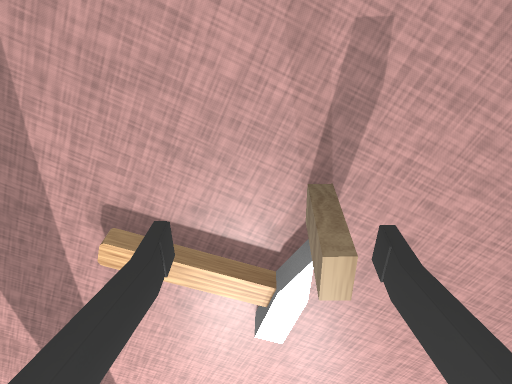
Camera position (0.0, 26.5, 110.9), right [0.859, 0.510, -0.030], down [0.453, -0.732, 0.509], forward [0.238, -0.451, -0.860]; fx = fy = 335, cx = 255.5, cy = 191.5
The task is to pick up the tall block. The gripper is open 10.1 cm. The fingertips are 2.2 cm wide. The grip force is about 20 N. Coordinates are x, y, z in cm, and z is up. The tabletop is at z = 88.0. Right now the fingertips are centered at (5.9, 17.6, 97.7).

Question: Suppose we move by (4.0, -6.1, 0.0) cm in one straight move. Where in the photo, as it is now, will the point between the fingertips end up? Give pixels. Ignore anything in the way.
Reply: (275, 335)

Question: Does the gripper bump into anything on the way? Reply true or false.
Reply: false

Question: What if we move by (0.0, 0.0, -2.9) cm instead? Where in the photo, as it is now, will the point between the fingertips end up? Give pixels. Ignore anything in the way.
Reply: (272, 208)

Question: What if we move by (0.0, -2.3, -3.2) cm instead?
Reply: (252, 232)
